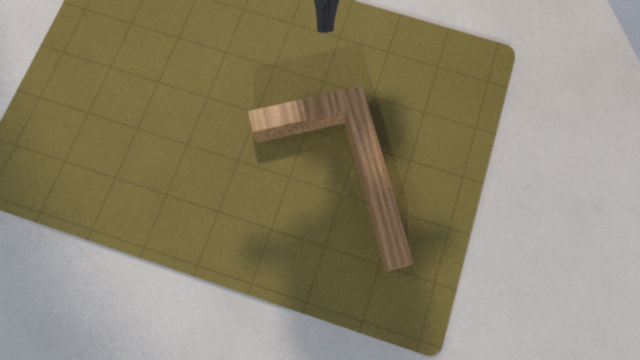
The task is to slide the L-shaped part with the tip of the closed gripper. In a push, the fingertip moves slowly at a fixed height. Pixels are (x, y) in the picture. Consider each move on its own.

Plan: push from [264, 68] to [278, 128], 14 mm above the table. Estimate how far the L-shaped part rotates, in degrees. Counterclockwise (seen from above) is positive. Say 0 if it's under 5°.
9

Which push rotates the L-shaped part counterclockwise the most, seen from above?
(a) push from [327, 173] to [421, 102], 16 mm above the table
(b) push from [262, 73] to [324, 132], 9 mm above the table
(a)

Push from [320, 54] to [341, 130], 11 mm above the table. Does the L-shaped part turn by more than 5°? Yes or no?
No
